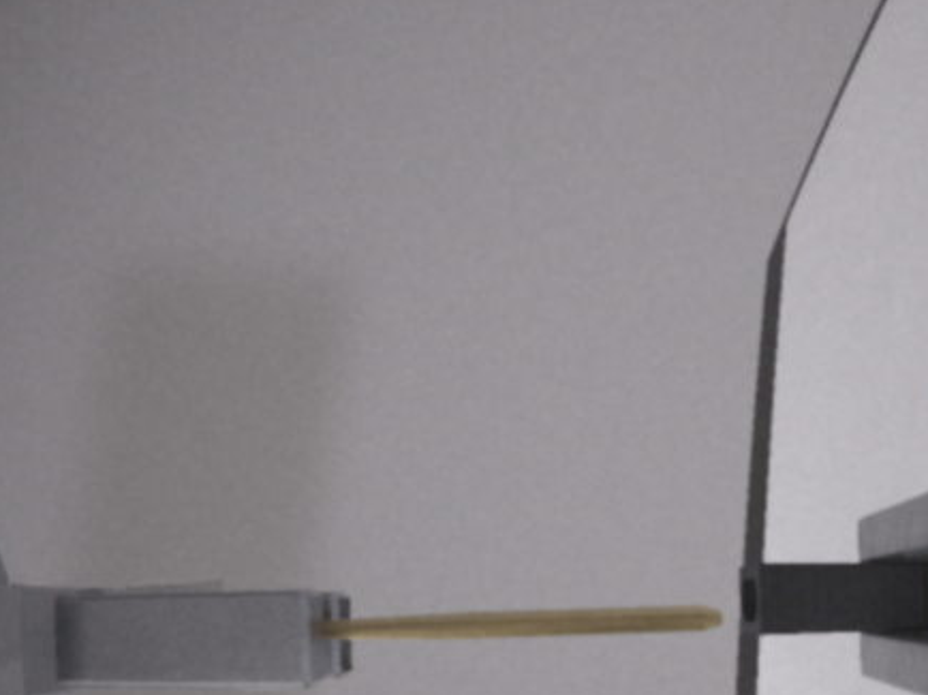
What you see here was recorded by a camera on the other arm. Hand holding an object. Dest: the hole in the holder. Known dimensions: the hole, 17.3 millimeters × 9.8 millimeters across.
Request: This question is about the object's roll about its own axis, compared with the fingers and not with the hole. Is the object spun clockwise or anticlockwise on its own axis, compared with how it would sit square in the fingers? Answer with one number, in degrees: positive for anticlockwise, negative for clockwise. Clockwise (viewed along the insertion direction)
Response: -9
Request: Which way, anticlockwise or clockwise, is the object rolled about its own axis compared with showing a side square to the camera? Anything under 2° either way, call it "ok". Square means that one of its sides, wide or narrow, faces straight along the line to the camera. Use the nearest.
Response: clockwise
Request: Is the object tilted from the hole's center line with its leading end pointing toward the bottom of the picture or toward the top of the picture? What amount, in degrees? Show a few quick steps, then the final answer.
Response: Leading end at x=720, y=617
50 mm back along its center line: x=472, y=625
If it were straight, that would be at x=469, y=622
The difference has a component of 2.9 px toward the bottom of the picture
At about 5.15 px/mm, that's 2.9 / 5.15 = 0.6 mm
Its back end leans asin(0.6 / 50) = 1° that way, so its leading end points toward the top of the picture
=> up, 1°
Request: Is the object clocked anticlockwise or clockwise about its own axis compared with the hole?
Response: clockwise
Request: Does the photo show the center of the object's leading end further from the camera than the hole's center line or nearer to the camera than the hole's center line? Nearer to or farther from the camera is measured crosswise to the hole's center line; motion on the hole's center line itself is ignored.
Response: nearer
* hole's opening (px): x=748, y=599
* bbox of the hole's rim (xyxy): [741, 576, 757, 622]
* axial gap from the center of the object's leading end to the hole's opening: 8.0 mm
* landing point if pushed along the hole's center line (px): x=759, y=616
